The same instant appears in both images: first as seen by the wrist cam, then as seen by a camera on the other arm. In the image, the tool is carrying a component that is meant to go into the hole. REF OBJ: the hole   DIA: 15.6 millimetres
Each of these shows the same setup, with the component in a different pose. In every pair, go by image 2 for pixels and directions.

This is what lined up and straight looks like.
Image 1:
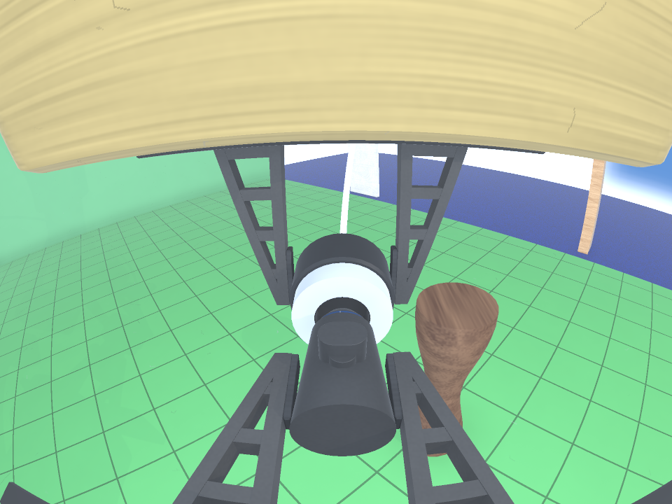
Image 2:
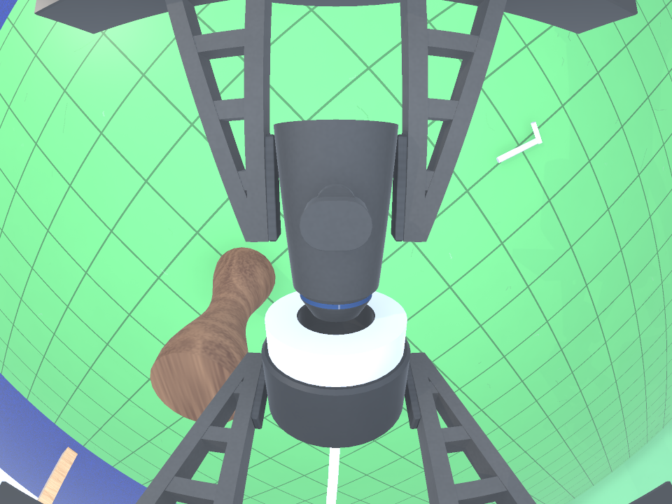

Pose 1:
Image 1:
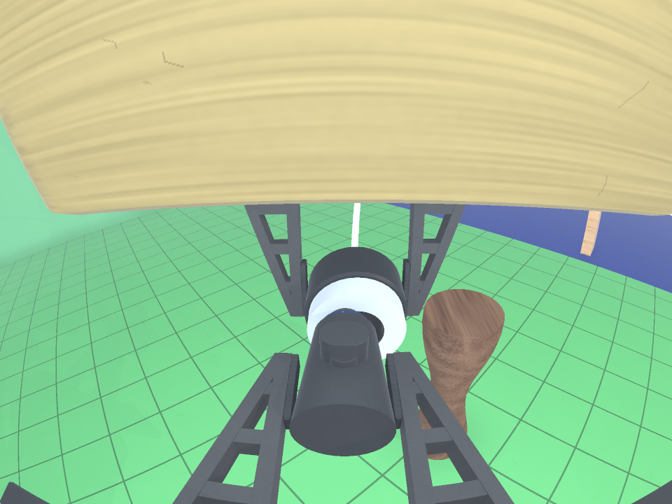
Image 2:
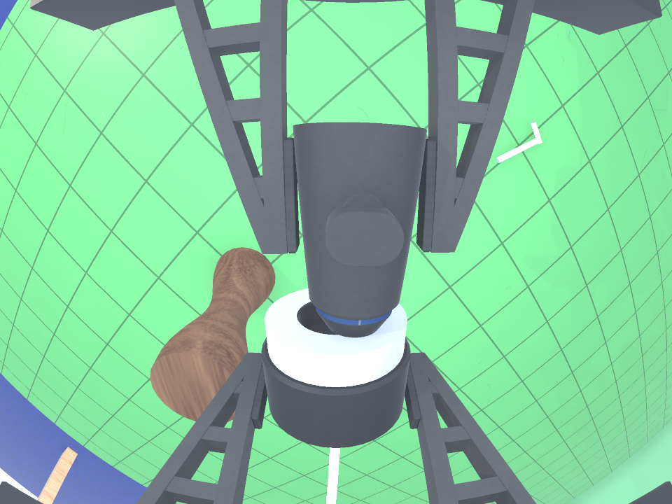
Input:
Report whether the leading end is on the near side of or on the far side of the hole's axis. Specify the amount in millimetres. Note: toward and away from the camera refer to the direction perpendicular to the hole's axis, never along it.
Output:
4.4 mm to the near side
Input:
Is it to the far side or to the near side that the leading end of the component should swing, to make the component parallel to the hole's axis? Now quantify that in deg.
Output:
0 degrees
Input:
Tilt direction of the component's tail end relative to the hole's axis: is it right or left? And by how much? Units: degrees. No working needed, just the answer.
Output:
1 degree right
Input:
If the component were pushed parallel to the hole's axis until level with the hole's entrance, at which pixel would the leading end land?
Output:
[353, 325]

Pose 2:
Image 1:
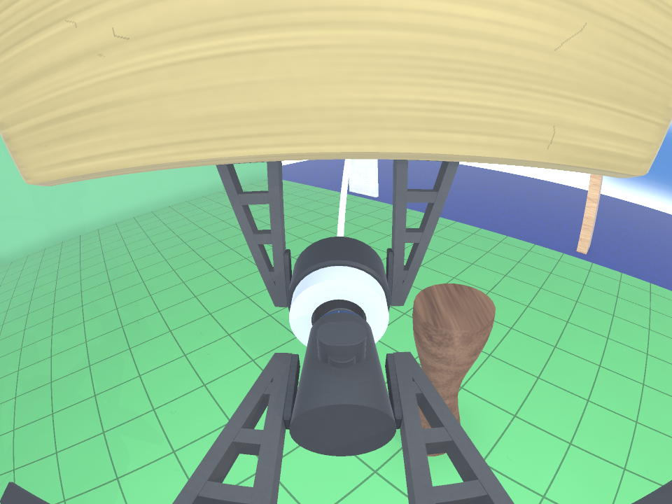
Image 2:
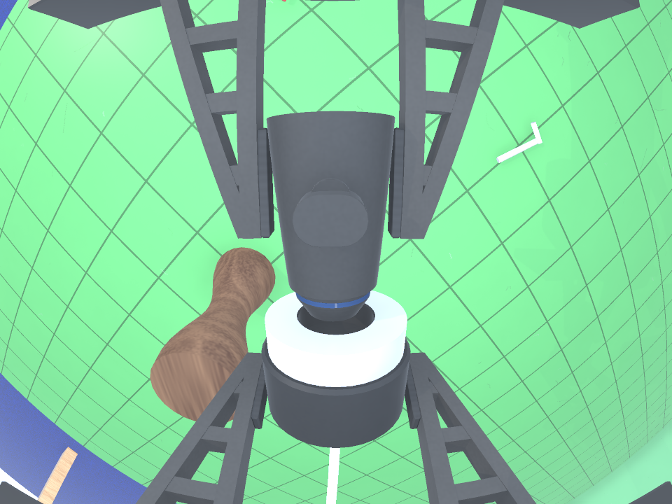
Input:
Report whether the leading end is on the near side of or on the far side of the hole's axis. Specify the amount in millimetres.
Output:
1.7 mm to the near side
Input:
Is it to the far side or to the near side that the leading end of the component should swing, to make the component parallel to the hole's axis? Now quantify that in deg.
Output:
0 degrees
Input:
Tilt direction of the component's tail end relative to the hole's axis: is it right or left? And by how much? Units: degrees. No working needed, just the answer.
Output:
1 degree left
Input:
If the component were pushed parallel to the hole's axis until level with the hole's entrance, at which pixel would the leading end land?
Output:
[333, 318]

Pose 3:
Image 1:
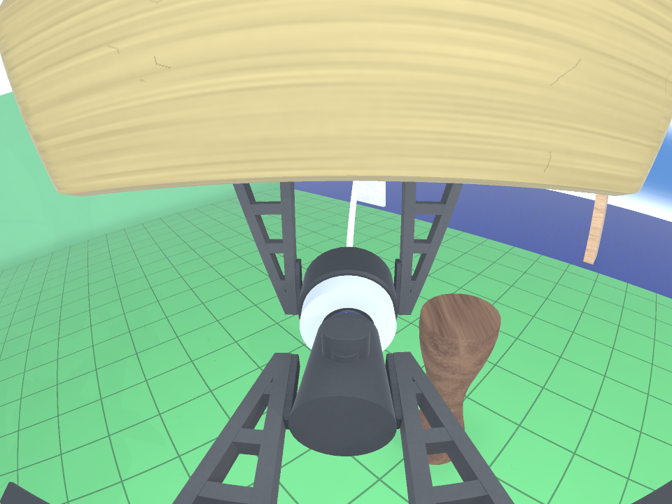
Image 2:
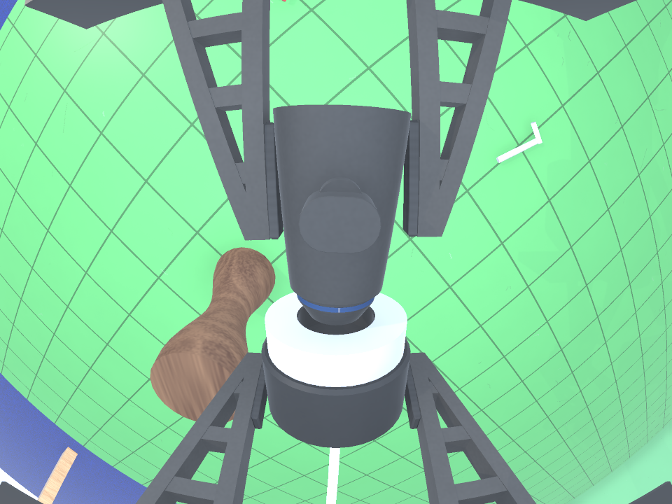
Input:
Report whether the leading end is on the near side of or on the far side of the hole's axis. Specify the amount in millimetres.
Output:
4.3 mm to the near side
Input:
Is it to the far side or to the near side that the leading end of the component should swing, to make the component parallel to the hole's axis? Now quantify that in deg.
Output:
2 degrees to the near side
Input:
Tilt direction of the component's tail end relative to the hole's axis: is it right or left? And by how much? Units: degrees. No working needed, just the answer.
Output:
2 degrees right
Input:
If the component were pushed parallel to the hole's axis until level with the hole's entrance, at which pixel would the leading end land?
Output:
[335, 324]
